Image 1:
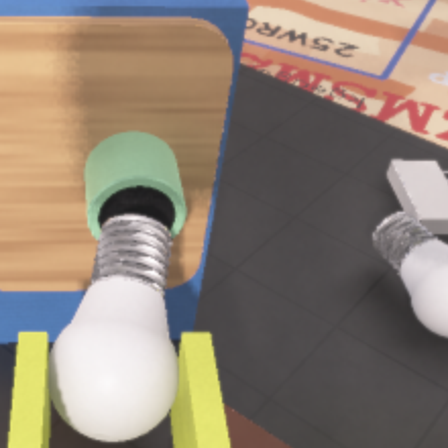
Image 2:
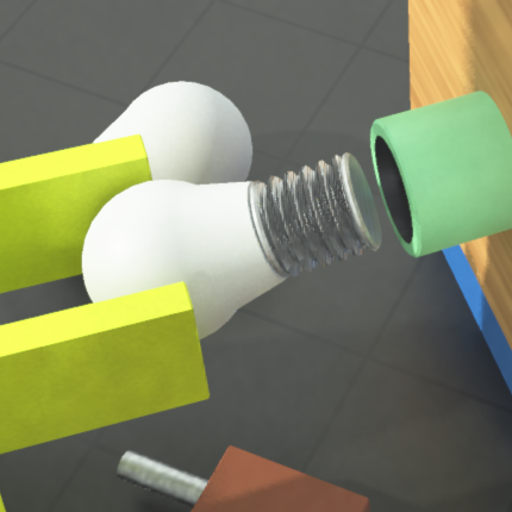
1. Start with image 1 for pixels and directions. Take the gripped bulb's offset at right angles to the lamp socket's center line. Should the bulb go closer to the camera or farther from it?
Closer
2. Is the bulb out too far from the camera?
Yes
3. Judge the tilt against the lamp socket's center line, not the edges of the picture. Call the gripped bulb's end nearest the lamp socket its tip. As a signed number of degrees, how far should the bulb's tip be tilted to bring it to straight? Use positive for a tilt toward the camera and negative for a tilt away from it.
-15°
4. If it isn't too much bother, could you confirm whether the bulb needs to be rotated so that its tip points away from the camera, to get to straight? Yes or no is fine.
Yes
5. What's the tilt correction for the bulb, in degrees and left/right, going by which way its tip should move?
14° left
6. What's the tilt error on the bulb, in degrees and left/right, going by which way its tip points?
14° right
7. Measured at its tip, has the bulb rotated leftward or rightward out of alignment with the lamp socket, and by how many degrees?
Rightward, 14°
